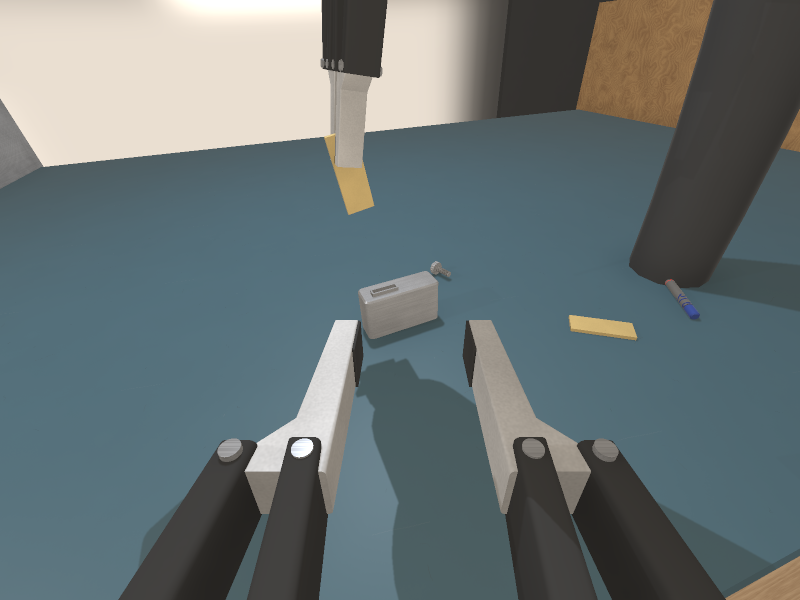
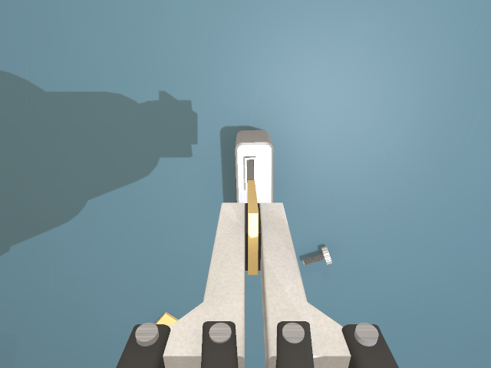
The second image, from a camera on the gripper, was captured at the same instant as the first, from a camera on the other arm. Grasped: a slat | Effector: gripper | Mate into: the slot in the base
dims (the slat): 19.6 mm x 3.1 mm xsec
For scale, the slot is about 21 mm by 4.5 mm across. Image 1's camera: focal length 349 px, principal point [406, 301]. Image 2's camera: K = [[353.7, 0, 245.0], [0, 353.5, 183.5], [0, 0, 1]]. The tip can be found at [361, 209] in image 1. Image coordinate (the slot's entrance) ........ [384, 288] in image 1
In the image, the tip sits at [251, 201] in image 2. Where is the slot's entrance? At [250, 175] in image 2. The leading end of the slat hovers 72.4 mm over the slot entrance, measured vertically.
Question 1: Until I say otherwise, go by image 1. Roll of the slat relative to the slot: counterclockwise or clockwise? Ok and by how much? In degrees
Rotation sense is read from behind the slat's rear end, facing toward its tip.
1° clockwise
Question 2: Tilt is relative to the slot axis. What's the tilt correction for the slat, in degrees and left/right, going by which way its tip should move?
8° left
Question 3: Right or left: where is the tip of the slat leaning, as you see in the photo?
right
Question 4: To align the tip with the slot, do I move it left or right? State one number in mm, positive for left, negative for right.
-11.4
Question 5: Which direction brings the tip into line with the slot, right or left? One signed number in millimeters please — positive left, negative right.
-11.4
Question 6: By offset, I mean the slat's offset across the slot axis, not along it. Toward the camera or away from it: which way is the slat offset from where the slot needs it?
Toward
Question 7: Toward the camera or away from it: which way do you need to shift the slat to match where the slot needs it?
Away
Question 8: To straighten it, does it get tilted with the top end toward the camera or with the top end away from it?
Top away
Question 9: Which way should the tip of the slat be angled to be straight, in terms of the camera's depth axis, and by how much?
Toward the camera, 3°
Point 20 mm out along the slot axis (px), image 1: [382, 268]
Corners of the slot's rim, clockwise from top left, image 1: [371, 290], [394, 284], [396, 286], [373, 293]
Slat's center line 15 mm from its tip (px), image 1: [355, 189]
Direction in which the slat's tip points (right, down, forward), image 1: [0.18, 0.75, 0.64]
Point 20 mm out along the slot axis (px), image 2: [250, 186]
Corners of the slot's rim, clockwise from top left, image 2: [246, 159], [253, 159], [254, 190], [247, 190]
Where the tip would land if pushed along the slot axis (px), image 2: [249, 157]
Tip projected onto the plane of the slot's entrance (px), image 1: [371, 292]
